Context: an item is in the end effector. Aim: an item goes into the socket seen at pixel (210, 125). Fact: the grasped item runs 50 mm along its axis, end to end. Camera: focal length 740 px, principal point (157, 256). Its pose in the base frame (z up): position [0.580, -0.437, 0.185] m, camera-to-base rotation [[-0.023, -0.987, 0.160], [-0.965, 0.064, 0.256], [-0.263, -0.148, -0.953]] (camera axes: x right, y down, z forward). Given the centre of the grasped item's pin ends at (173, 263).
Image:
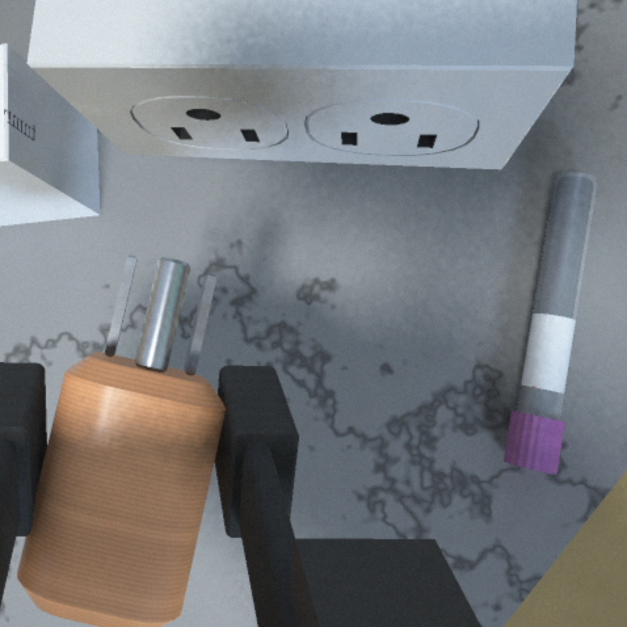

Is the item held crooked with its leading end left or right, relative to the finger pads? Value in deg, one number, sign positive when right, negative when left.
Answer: 12

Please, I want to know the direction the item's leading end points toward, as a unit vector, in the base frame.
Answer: [0.97, -0.26, 0.00]

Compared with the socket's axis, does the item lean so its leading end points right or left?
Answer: right

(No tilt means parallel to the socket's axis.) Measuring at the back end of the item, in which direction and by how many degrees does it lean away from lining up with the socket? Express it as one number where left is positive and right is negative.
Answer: +6°

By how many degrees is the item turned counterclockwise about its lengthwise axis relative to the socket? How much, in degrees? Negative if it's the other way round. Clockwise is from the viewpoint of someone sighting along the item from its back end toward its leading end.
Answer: -17

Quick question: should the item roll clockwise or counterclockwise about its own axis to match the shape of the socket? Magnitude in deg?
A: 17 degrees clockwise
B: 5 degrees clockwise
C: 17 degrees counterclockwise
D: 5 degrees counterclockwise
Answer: C

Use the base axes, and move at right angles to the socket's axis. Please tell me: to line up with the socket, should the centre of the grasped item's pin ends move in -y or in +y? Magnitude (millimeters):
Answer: 0.3 mm +y

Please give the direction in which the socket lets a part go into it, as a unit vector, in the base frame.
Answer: [0.99, -0.14, 0.00]

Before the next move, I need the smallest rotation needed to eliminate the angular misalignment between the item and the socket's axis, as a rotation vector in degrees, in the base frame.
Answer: [0, 0, 7]

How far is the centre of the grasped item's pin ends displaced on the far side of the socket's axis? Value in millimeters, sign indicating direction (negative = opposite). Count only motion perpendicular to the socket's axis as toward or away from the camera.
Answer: -15.1

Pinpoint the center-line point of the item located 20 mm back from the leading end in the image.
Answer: (143, 393)

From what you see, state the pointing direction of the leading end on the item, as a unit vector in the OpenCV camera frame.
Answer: [0.22, -0.97, 0.09]

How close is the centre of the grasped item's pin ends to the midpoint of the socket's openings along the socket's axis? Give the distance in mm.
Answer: 26.7 mm

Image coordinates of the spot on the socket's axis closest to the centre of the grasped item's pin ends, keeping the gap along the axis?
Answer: (193, 275)

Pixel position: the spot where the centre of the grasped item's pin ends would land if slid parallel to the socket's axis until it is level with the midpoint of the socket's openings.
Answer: (192, 94)
